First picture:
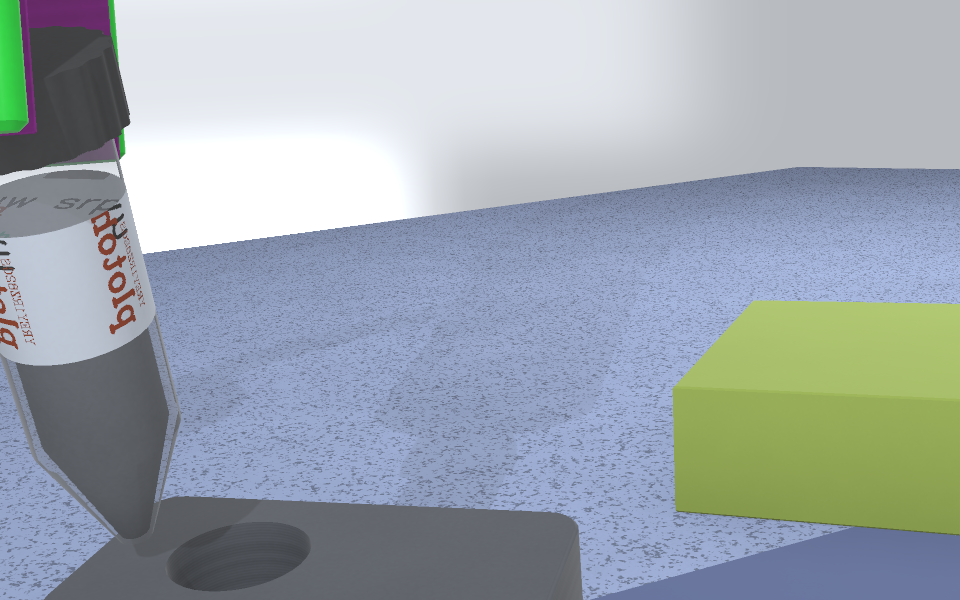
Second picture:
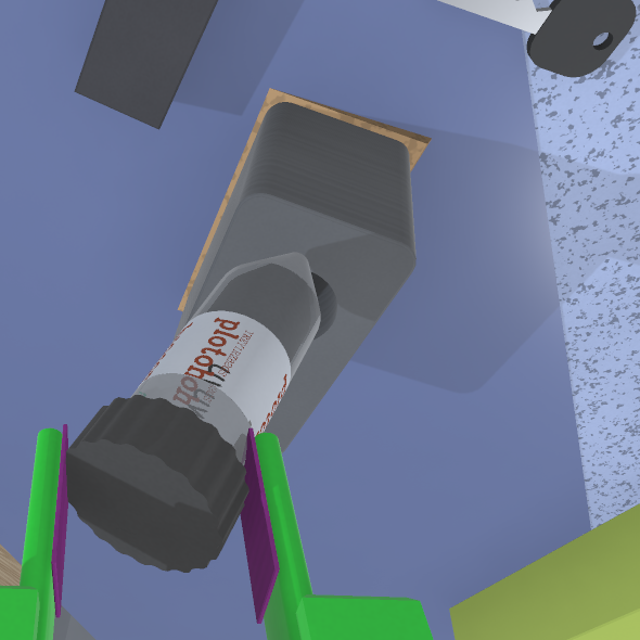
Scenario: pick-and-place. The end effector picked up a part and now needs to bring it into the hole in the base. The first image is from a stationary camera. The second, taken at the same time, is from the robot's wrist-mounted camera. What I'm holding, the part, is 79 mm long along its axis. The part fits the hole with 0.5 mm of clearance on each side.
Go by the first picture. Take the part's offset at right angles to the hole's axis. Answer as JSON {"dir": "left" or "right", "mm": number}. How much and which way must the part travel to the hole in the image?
{"dir": "right", "mm": 15.5}
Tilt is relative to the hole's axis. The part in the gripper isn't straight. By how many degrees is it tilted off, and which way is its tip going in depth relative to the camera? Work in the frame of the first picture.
12°, tip away from the camera
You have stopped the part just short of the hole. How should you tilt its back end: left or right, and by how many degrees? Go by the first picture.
Right, 4°
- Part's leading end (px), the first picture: [135, 533]
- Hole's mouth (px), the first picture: [239, 554]
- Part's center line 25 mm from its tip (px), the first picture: [99, 405]
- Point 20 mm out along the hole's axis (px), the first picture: [222, 441]
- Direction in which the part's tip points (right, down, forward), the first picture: [0.08, 0.87, 0.48]
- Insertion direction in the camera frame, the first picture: [0.08, 0.96, 0.27]
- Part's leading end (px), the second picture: [296, 263]
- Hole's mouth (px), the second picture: [287, 307]
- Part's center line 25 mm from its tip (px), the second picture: [257, 322]
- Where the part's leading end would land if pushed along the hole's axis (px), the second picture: [297, 251]
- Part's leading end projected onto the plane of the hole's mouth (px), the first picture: [140, 562]
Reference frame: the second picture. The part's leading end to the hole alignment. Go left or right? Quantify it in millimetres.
0.4 mm left
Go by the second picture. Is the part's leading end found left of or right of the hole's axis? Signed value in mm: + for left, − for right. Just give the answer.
-0.4
